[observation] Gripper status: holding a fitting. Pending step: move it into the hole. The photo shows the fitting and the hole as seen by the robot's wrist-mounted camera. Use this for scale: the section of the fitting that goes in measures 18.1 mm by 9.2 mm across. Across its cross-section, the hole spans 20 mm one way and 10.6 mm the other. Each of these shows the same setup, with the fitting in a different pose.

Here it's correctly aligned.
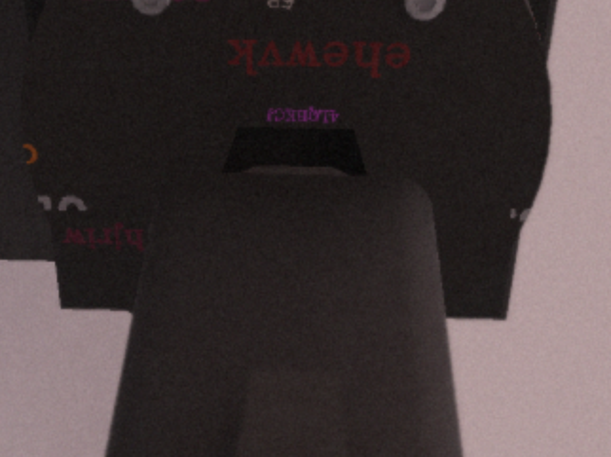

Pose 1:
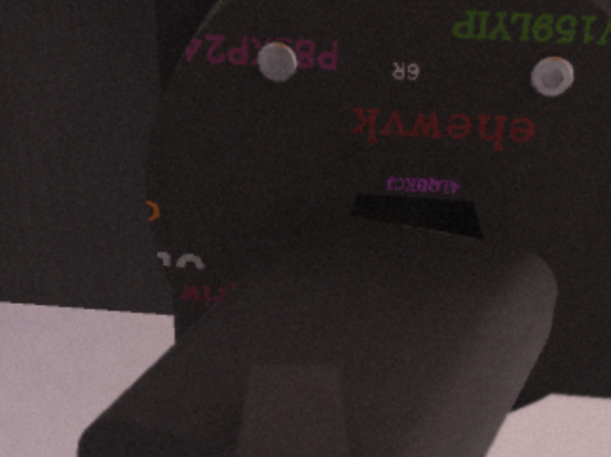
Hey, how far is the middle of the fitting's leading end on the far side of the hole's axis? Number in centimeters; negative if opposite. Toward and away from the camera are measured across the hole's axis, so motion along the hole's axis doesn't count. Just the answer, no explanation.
+0.06
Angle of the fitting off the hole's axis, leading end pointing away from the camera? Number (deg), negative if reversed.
+4
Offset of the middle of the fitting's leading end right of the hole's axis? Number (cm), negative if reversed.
+0.34

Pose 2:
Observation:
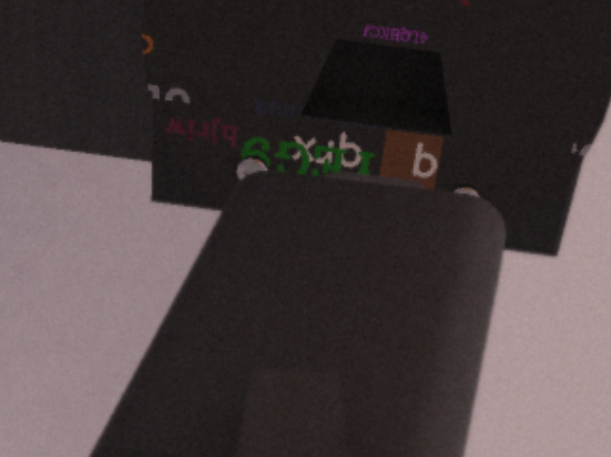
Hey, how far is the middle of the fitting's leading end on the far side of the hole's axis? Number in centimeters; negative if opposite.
+0.13
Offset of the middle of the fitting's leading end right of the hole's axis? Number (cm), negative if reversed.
+0.13

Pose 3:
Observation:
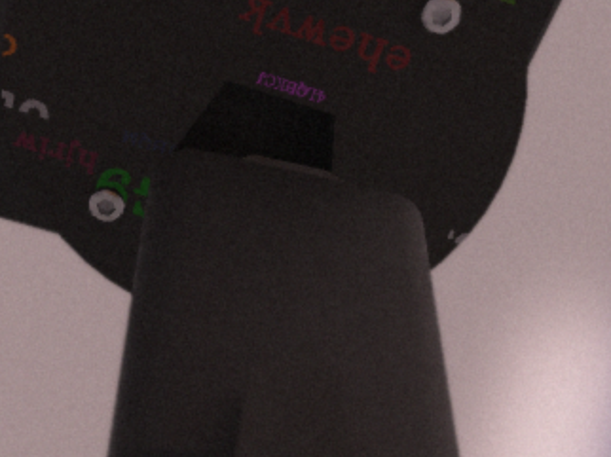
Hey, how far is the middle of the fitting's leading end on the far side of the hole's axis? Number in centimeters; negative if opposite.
+0.15
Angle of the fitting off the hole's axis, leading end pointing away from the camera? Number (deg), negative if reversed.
0
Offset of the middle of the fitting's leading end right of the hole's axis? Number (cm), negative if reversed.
+0.18

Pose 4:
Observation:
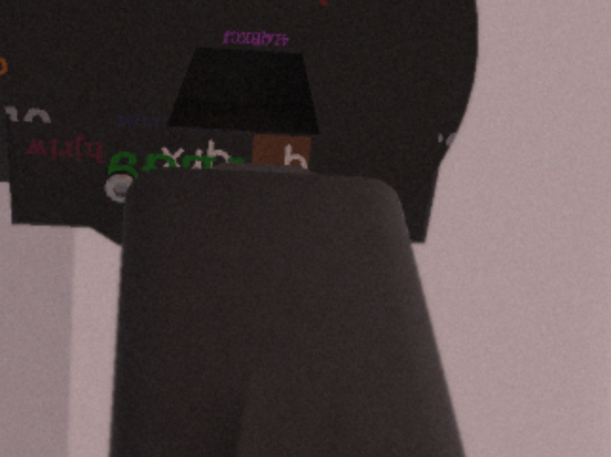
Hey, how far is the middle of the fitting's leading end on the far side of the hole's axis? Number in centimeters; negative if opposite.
+0.04
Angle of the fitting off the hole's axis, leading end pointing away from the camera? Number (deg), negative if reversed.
0
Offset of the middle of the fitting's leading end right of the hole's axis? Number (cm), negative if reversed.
+0.04

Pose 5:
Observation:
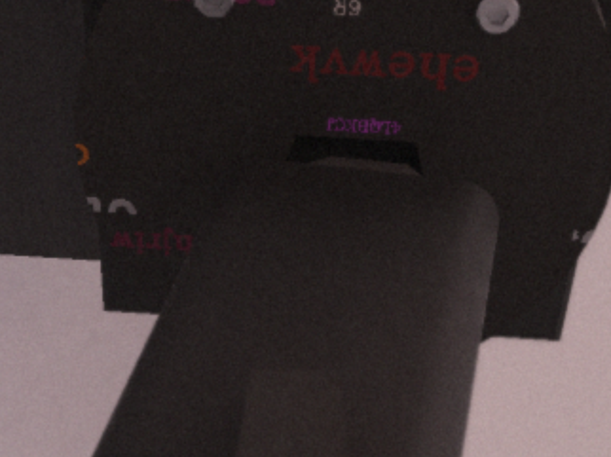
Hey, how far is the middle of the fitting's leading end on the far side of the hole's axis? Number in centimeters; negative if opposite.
-0.01
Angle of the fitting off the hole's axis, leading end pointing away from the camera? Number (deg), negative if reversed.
-1
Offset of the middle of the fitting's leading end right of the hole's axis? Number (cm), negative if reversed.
+0.18

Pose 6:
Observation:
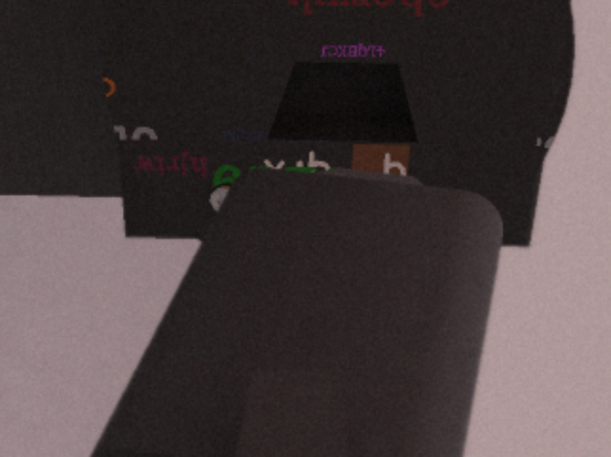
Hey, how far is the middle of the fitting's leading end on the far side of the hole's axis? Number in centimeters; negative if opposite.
-0.16
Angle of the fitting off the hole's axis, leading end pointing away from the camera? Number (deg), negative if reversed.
+1
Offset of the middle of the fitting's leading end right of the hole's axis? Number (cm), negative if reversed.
+0.30

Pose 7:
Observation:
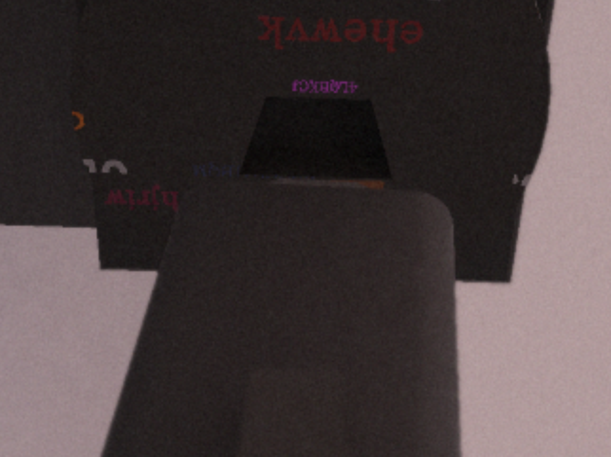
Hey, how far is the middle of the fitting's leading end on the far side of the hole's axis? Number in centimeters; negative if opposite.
-0.23
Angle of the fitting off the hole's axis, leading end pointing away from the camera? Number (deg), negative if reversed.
+1
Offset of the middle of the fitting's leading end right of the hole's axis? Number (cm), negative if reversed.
+0.06
